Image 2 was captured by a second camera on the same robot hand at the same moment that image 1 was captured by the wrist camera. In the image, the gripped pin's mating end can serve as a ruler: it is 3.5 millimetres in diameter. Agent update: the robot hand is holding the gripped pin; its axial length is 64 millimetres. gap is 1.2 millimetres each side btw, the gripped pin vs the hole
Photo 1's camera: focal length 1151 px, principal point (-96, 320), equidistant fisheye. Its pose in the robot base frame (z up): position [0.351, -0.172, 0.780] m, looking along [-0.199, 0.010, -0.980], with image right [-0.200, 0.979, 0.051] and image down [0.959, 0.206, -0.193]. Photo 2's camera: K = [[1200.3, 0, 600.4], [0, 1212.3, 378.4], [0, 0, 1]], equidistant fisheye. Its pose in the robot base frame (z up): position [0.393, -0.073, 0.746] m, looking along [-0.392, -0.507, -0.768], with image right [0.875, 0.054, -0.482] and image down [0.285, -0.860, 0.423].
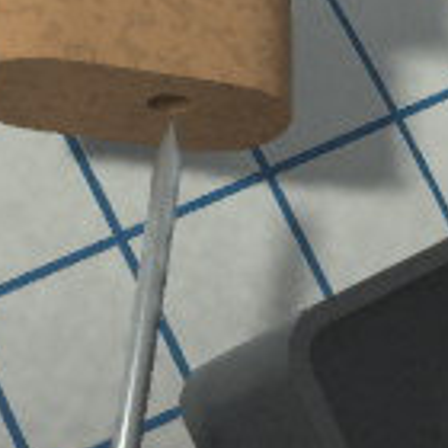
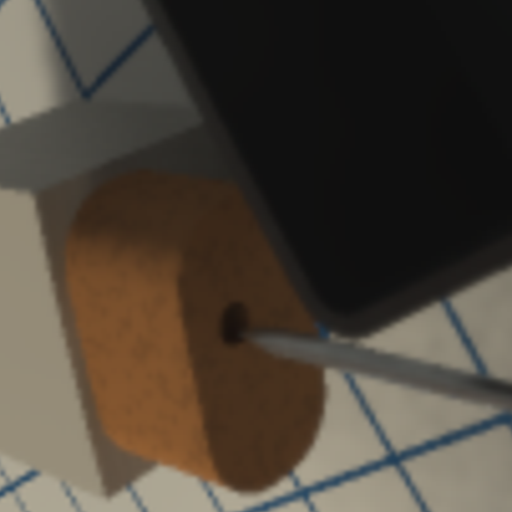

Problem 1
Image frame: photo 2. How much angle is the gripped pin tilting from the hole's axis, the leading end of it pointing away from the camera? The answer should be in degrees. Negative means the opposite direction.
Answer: -7
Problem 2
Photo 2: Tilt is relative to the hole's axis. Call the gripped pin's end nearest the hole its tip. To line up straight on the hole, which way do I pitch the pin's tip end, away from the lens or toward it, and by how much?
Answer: Away from the lens, 7°
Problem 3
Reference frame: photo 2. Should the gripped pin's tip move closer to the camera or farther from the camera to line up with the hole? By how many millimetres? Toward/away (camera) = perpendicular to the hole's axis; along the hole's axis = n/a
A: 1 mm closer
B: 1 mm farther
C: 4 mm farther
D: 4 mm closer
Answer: B
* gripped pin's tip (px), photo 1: (173, 121)
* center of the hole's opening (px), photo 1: (169, 103)
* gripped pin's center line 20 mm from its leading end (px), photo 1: (151, 282)
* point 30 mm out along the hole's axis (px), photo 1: (159, 343)
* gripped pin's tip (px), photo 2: (242, 332)
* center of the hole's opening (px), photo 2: (235, 323)
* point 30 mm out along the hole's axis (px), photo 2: (421, 370)
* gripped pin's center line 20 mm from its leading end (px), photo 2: (376, 364)
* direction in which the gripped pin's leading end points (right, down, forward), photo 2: [-0.92, -0.21, 0.32]
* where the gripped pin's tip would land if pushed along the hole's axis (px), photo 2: (226, 328)
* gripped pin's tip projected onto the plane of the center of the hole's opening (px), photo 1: (173, 99)
